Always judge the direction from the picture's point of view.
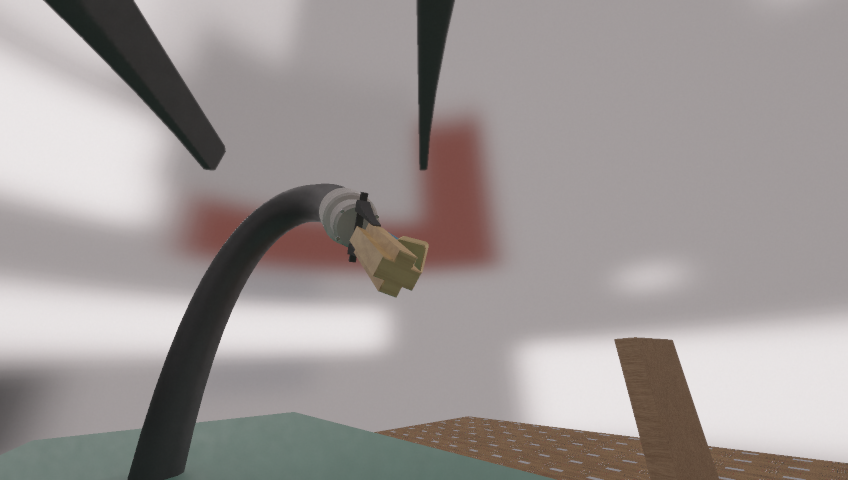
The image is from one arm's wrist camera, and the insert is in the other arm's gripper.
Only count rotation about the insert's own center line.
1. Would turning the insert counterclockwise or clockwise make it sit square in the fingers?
Counterclockwise
